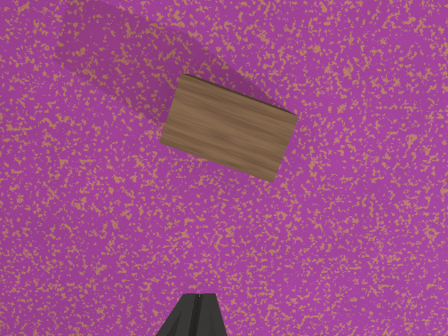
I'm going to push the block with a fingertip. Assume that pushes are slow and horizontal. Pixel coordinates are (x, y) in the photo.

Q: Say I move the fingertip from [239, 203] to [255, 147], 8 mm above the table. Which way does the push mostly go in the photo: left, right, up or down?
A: up

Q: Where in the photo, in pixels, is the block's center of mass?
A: [229, 125]

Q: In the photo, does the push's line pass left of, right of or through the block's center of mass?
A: Right of it

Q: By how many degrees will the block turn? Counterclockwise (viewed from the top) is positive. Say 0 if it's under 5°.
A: 26
